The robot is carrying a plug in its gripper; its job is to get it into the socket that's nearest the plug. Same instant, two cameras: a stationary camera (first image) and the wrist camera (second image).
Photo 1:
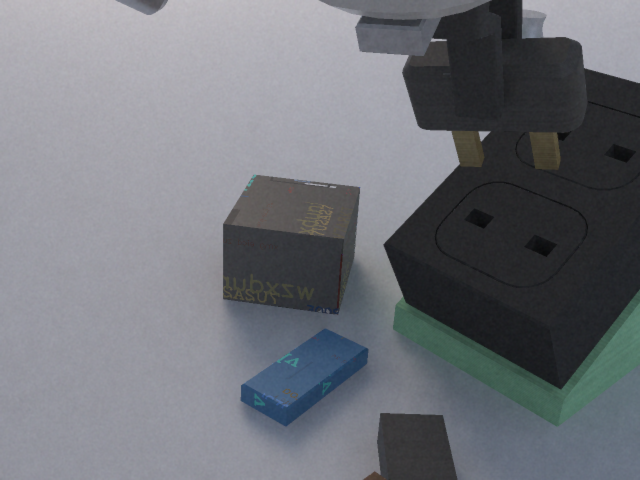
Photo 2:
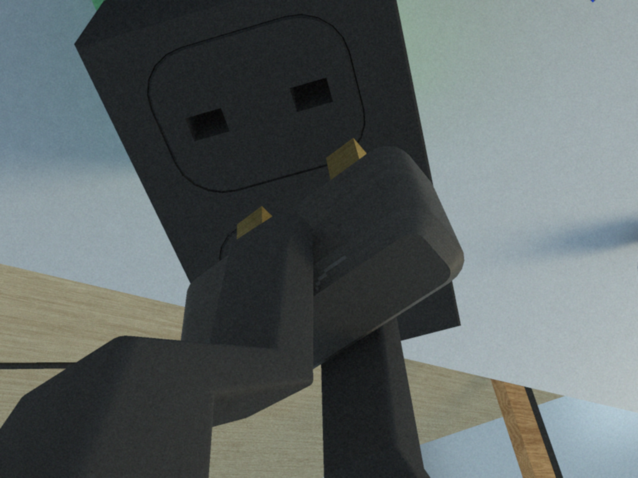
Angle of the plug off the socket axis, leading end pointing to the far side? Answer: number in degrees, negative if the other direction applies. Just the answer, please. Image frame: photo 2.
0
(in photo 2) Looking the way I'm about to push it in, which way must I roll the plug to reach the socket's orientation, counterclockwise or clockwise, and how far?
Clockwise, 23°.
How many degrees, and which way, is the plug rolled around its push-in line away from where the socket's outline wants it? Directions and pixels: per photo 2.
23° counterclockwise.
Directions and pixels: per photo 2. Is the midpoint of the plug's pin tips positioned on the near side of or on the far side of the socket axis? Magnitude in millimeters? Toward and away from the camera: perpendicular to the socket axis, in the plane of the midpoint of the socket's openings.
9.3 mm to the far side
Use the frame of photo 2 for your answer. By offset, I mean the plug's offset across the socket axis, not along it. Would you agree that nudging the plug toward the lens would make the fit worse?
No
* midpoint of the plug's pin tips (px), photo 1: [509, 164]
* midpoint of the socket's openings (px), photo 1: [508, 231]
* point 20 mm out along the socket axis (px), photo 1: [498, 185]
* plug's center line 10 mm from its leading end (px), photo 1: [504, 139]
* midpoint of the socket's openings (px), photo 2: [259, 110]
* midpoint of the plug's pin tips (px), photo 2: [299, 188]
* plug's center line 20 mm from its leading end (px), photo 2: [307, 247]
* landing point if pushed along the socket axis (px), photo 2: [295, 149]
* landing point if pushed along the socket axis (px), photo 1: [517, 202]
